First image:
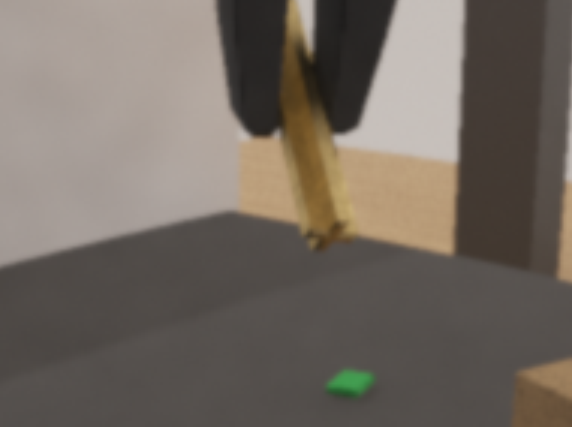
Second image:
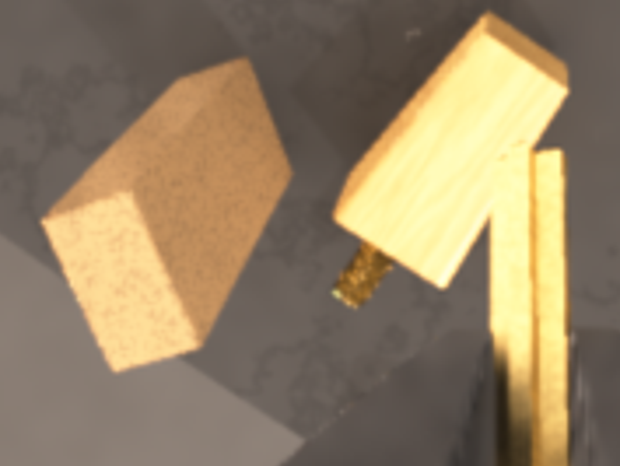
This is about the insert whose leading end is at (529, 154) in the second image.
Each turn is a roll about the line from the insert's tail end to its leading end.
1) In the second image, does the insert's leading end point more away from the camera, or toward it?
away
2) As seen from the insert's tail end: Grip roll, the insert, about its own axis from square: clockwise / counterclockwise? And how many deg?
counterclockwise, 17.0 degrees
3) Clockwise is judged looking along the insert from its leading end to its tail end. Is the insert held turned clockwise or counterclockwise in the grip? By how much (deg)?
clockwise, 17.0 degrees
